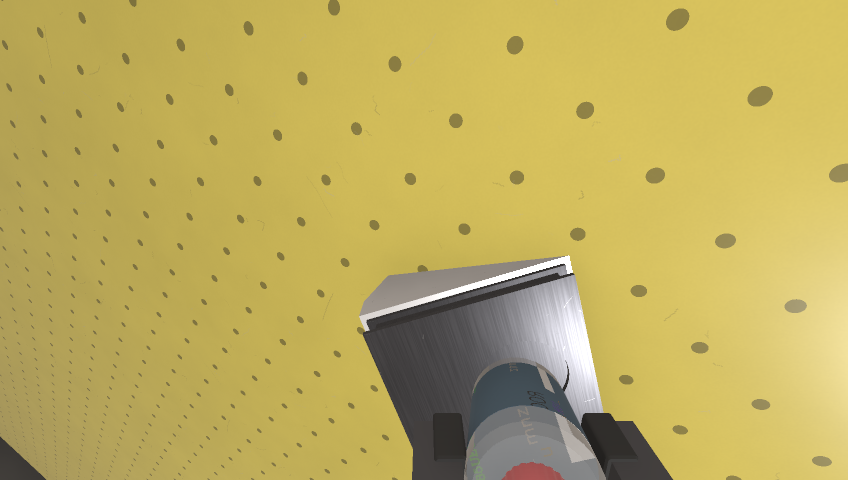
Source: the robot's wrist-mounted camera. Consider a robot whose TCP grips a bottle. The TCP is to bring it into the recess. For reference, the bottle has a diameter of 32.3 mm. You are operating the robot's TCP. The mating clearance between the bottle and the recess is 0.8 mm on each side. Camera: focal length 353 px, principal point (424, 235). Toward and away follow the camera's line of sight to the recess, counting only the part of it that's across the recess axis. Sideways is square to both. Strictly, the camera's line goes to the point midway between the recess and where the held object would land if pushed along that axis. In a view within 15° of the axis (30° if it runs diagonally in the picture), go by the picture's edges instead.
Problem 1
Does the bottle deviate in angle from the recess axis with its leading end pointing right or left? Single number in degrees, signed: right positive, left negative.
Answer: 3
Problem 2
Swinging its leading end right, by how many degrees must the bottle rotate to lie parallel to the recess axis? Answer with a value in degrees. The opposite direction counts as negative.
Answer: -3
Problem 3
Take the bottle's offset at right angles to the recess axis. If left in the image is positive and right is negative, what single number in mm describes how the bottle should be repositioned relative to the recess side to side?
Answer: -5.0 mm
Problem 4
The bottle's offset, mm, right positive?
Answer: -5.0 mm
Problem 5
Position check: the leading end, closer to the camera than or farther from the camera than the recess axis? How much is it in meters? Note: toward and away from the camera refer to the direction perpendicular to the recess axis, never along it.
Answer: Farther, 0.0008 m
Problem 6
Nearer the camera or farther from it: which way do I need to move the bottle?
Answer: Nearer the camera.
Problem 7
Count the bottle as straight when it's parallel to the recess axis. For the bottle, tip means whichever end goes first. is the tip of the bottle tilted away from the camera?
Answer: yes
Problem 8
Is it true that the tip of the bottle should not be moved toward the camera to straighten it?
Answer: No
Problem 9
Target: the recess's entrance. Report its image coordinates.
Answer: (524, 379)
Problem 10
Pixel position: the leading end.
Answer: (517, 400)
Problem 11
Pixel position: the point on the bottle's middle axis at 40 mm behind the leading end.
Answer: (530, 473)
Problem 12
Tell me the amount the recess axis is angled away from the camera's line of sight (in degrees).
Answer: 43°
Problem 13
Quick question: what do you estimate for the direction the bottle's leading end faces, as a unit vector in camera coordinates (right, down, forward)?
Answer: [0.18, 0.01, 0.98]
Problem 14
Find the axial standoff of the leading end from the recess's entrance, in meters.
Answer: 0.0080 m
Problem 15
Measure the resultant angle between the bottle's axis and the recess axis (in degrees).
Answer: 22°
